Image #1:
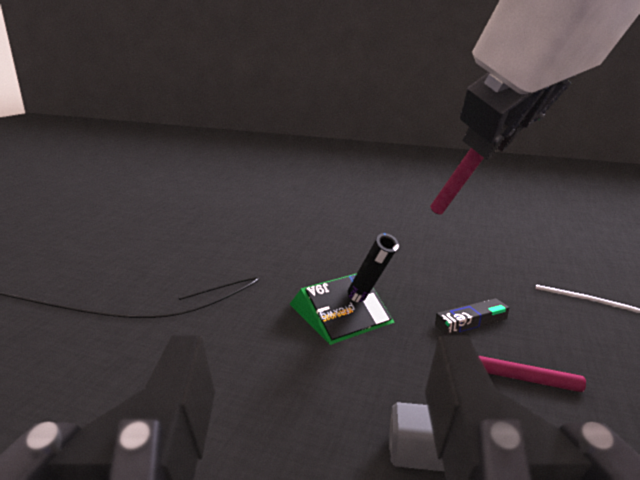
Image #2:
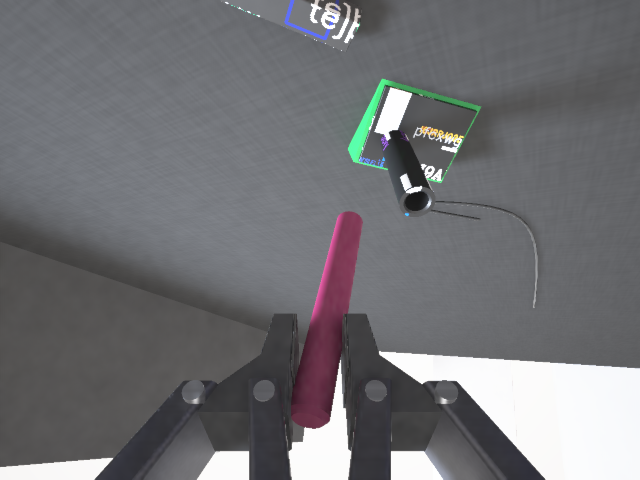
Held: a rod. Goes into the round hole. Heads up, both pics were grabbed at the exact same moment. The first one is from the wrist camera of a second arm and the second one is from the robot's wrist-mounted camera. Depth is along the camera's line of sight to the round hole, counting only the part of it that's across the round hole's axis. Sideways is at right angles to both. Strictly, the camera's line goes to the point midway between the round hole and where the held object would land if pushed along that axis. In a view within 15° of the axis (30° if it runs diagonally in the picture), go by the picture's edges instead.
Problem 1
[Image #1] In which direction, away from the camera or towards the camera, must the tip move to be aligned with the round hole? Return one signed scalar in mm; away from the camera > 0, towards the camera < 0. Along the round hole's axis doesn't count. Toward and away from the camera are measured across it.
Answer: -29

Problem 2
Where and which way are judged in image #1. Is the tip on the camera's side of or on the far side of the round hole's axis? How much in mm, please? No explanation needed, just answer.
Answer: 29 mm to the far side

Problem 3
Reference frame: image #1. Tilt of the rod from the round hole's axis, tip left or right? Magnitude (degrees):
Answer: 2.3° left

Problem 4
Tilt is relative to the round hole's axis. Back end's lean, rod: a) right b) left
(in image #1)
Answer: a

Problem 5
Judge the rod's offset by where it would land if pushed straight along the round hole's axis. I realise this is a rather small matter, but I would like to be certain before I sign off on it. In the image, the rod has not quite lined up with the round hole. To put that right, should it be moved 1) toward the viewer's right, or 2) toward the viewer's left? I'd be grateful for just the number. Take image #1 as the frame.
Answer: 2

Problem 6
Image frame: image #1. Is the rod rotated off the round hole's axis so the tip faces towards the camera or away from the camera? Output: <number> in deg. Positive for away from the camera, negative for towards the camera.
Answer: -10.6

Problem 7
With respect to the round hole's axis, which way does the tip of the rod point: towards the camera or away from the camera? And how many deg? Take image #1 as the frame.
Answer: 10.6° towards

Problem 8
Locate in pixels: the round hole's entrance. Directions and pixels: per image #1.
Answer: (387, 242)

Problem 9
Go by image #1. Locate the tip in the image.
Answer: (435, 210)

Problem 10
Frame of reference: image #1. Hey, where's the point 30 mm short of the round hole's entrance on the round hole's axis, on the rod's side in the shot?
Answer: (404, 214)

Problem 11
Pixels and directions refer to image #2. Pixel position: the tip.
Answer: (350, 220)

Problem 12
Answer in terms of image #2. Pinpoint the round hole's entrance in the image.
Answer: (417, 202)

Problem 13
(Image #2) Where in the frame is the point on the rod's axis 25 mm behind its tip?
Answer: (341, 261)

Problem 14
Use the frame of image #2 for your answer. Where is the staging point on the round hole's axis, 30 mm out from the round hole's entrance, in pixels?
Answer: (433, 242)

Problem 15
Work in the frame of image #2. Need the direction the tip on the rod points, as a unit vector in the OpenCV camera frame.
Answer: [0.19, -0.63, 0.76]

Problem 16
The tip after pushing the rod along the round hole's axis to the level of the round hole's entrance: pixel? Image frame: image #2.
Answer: (346, 190)

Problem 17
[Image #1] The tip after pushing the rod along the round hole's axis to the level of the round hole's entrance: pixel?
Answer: (421, 231)

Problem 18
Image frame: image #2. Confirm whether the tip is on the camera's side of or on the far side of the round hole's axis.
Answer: camera's side

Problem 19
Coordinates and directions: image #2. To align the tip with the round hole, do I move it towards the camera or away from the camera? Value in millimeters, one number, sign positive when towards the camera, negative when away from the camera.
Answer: -17
